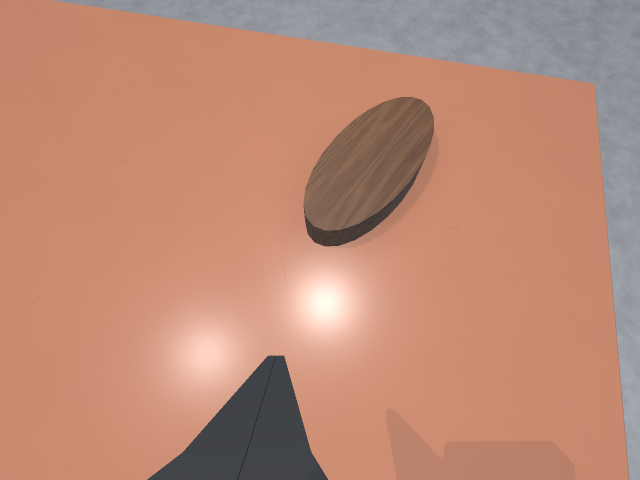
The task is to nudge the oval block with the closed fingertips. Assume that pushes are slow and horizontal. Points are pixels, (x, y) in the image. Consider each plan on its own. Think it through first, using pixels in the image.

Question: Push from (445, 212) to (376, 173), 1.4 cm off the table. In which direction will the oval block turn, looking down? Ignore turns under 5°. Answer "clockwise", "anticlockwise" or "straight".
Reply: Center of mass: (369, 169)
Looking along the push, its line passes 0.1 cm right of the center of mass.
That leaves almost no lever to turn it.
Answer: straight

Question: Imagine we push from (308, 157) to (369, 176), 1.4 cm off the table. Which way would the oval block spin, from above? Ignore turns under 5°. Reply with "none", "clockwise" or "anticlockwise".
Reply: Center of mass: (369, 169)
Looking along the push, its line passes 0.6 cm right of the center of mass.
Pushing on the right turns it counterclockwise.
Answer: anticlockwise

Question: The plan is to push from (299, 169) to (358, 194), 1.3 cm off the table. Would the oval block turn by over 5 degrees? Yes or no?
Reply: Center of mass: (369, 169)
Looking along the push, its line passes 2.6 cm right of the center of mass.
Pushing on the right turns it counterclockwise.
Answer: Yes

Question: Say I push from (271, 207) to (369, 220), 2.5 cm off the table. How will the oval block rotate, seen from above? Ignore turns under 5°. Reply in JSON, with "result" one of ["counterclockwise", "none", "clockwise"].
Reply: Center of mass: (369, 169)
Looking along the push, its line passes 5.5 cm right of the center of mass.
Pushing on the right turns it counterclockwise.
Answer: {"result": "counterclockwise"}

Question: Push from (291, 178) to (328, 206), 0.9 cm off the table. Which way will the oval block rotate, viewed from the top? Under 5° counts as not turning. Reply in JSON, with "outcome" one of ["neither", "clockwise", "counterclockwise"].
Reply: Center of mass: (369, 169)
Looking along the push, its line passes 5.0 cm right of the center of mass.
Pushing on the right turns it counterclockwise.
Answer: {"outcome": "counterclockwise"}
